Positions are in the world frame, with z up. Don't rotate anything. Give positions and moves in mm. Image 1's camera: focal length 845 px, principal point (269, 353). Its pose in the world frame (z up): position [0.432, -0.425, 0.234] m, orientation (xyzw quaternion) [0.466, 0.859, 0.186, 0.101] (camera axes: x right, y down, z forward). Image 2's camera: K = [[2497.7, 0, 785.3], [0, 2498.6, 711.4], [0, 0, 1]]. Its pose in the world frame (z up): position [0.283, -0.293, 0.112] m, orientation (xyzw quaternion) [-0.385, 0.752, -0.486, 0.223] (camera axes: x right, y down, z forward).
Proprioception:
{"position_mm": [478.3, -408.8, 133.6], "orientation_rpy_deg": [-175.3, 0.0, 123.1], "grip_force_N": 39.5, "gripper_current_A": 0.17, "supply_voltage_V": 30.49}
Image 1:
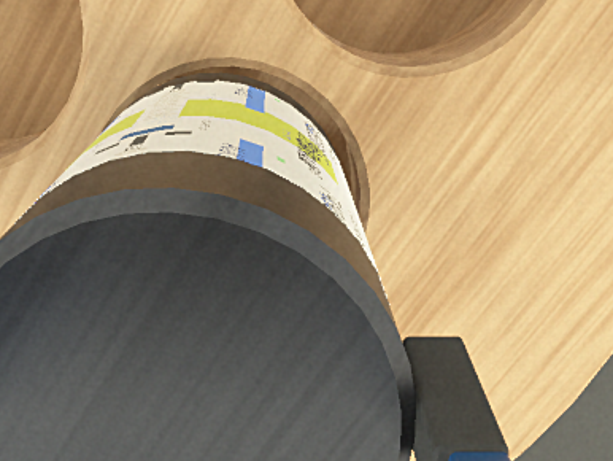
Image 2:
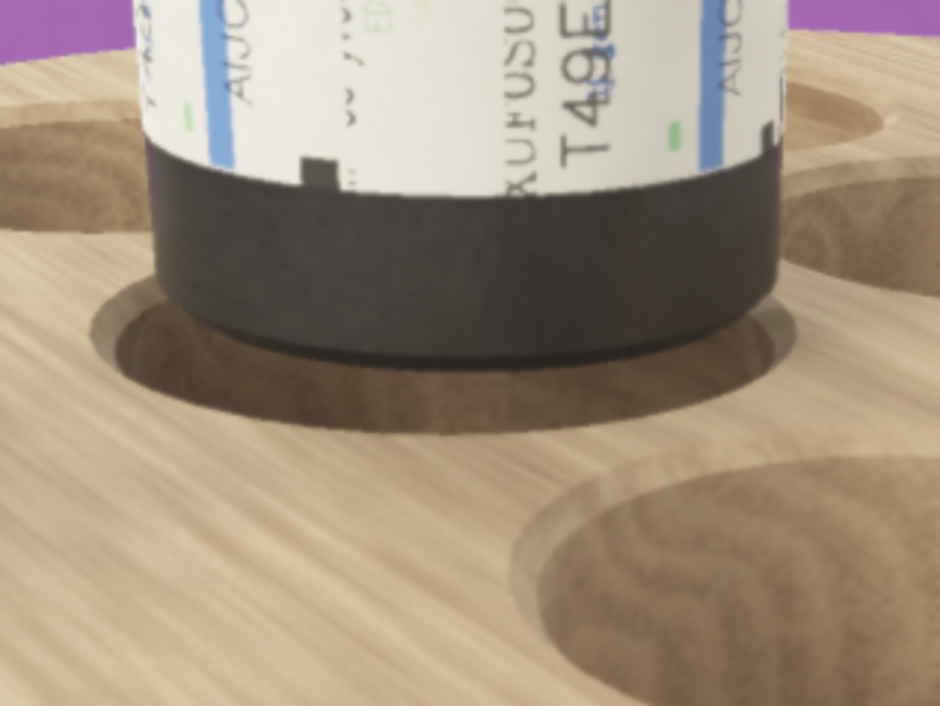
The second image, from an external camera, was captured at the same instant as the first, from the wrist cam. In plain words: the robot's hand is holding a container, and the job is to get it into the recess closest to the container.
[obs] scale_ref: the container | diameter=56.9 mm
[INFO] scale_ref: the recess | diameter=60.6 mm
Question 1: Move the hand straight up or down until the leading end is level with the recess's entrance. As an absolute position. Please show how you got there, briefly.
Now at [478.3, -408.8, 133.6]
Move by [0.0, 0.0, -2.9]
x: 478.3 + 0.0 = 478.3
y: -408.8 + 0.0 = -408.8
z: 133.6 - 2.9 = 130.7
So: [478.3, -408.8, 130.7]
